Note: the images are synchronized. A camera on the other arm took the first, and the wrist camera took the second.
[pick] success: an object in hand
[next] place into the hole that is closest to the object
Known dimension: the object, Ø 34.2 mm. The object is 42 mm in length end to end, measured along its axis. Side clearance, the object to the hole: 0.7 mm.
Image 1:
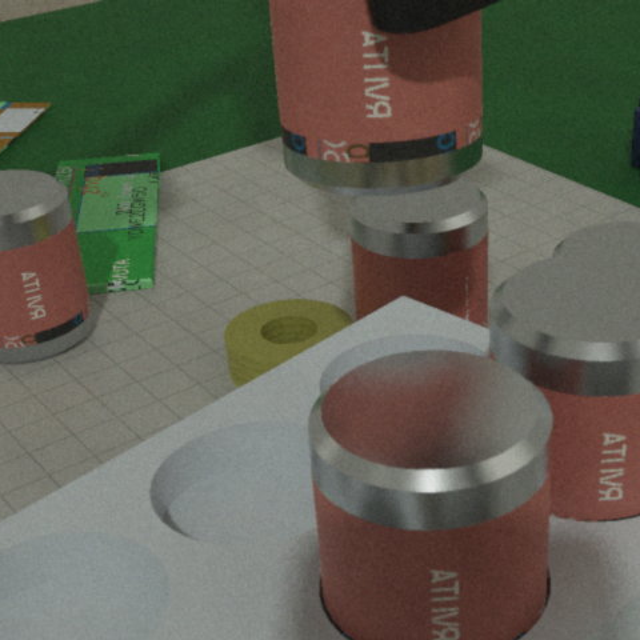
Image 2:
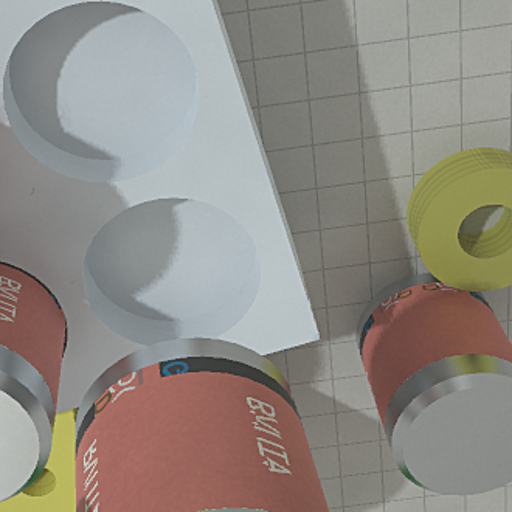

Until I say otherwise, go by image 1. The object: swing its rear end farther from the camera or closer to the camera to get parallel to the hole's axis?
Closer
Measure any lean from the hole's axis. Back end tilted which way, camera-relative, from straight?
Away from the camera.
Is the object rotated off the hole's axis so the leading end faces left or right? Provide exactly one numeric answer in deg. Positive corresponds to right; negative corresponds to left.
0
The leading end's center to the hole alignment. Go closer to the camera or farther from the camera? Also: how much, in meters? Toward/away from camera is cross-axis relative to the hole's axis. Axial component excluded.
Farther, 0.0010 m
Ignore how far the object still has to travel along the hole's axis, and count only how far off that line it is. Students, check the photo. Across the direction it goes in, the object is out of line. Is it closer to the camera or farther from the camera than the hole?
Closer
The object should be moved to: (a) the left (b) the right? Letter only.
b
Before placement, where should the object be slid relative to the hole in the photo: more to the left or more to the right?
It should be slid more to the right.
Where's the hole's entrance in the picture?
[410, 380]
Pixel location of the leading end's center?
[384, 167]
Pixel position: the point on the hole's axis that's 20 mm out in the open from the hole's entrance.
[407, 288]
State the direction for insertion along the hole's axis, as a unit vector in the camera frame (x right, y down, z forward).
[0.03, 0.84, 0.54]
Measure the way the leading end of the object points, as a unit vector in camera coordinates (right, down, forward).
[0.04, 0.88, 0.47]
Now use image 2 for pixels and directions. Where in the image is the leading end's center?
[184, 416]
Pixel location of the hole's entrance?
[172, 276]
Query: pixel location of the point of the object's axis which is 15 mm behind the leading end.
[196, 491]
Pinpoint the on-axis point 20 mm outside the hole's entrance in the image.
[175, 338]
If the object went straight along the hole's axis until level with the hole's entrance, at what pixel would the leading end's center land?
[175, 262]
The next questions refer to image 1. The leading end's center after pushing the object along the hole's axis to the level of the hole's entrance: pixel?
[394, 383]
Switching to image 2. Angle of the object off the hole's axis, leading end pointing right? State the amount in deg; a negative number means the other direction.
-4
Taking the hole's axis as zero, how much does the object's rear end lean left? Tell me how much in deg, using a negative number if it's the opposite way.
-4
